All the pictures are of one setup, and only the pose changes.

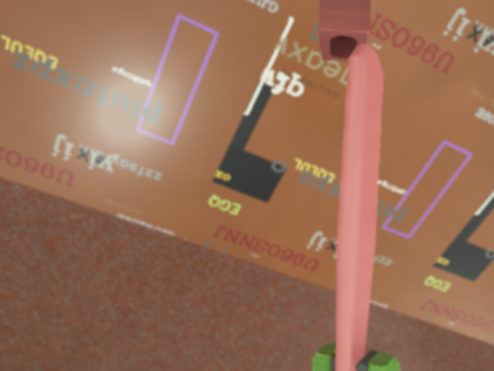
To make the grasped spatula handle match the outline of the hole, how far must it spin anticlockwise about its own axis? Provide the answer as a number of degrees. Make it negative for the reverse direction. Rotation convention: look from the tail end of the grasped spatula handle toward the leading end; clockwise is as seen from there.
-25
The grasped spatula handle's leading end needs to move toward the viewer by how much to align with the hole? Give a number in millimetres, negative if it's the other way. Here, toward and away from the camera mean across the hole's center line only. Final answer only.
0
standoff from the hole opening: 0 mm

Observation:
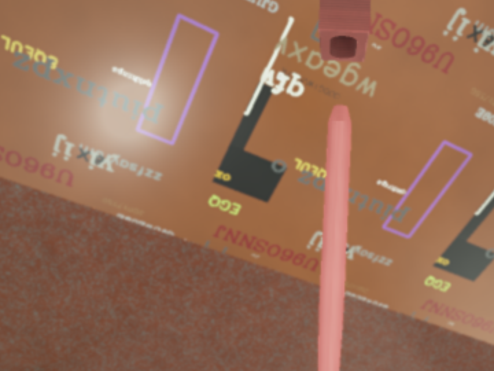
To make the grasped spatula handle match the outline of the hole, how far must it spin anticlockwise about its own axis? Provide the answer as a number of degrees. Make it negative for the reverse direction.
0
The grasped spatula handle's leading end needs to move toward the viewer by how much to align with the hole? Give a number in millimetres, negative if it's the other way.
0
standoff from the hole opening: 14 mm

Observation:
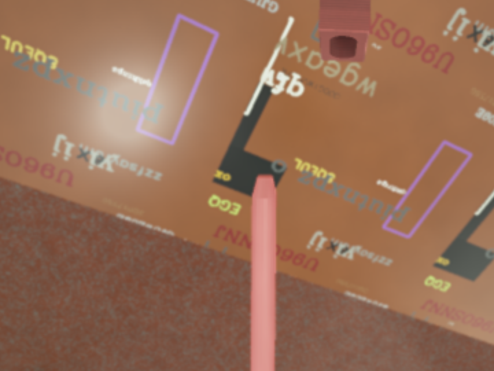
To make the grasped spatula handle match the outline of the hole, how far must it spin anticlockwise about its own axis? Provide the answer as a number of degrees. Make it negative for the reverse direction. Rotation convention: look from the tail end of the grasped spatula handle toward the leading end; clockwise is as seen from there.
+7
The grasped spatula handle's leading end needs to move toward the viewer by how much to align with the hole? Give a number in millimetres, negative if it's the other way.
+2
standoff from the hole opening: 30 mm

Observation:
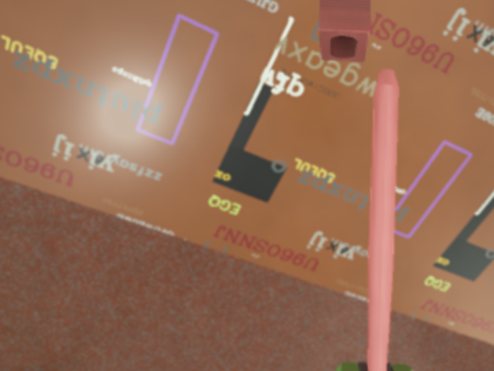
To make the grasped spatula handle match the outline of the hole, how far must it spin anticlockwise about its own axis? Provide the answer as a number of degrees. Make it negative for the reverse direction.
-2
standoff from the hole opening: 6 mm

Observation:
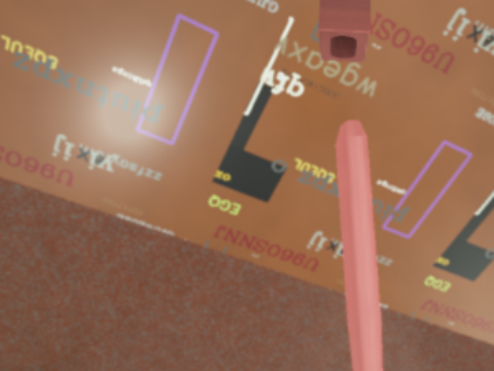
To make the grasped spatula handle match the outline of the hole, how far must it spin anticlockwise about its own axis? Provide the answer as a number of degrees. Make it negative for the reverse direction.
+13
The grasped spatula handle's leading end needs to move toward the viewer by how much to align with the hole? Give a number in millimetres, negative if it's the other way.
+1
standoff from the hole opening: 17 mm

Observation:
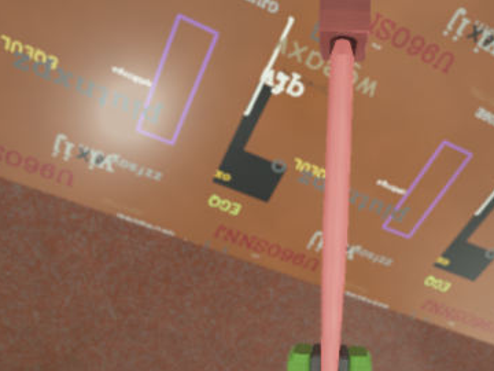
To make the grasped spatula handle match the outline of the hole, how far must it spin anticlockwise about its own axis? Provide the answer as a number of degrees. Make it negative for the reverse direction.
0
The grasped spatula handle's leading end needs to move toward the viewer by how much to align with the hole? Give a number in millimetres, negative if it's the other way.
-4
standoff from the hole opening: 1 mm

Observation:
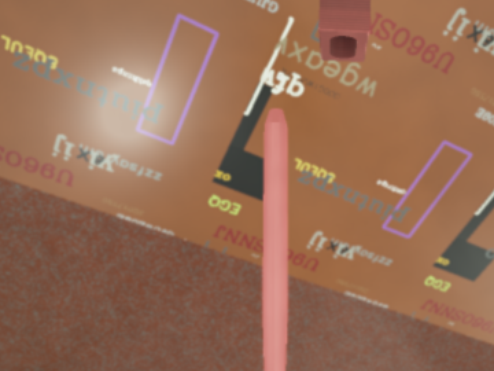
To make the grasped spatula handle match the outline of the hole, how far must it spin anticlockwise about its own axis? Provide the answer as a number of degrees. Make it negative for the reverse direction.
+4
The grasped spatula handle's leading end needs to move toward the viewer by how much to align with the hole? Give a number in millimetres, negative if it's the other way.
+6
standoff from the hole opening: 15 mm

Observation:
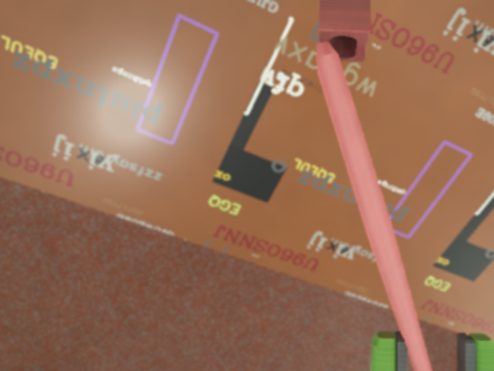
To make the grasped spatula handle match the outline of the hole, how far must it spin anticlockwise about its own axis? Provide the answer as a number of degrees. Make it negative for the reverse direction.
0
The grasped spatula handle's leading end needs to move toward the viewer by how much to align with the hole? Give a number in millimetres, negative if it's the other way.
0
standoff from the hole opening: 1 mm
